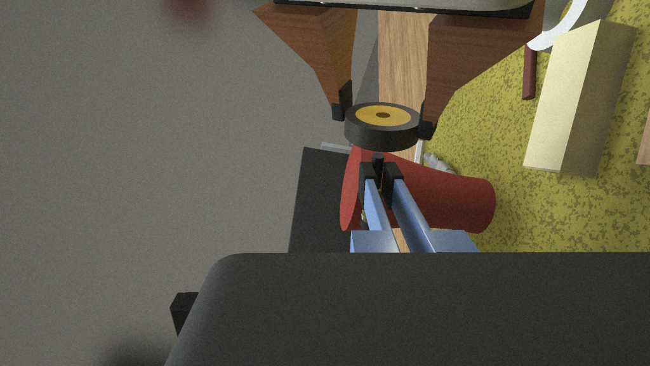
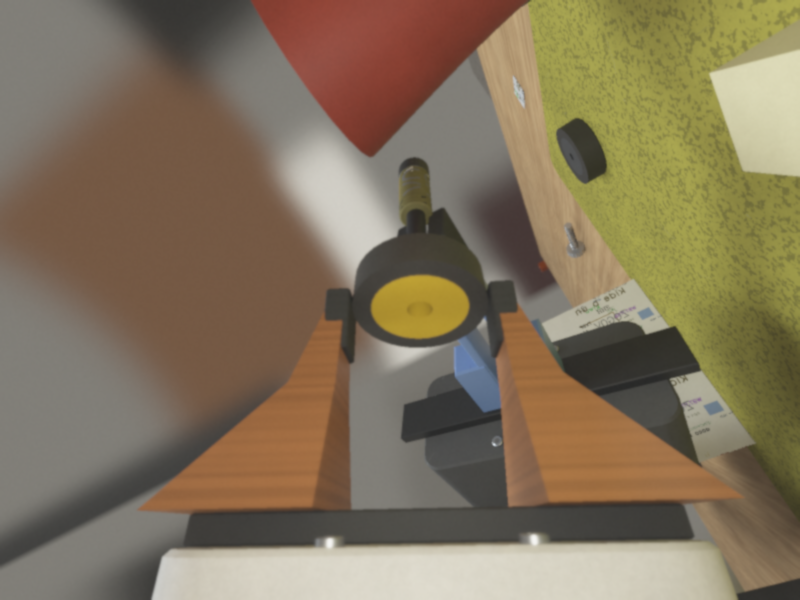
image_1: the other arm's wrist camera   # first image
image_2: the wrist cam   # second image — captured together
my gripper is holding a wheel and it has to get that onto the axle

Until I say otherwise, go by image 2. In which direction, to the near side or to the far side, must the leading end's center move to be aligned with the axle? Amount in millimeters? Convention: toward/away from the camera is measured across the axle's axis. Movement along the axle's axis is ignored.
0.2 mm to the far side
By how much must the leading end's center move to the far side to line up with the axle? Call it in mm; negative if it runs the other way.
0.2
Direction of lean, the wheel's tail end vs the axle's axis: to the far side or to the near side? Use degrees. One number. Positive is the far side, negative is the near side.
-1
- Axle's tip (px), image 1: (378, 155)
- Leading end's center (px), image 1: (380, 135)
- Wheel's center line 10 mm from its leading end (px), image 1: (382, 117)
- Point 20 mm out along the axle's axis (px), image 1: (382, 120)
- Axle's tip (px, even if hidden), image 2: (417, 255)
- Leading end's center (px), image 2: (418, 281)
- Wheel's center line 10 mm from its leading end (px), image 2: (419, 306)
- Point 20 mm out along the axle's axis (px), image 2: (419, 303)
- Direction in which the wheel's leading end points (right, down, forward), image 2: [0.00, -0.75, 0.66]
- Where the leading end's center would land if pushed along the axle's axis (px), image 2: (417, 254)
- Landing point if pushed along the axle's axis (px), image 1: (378, 155)
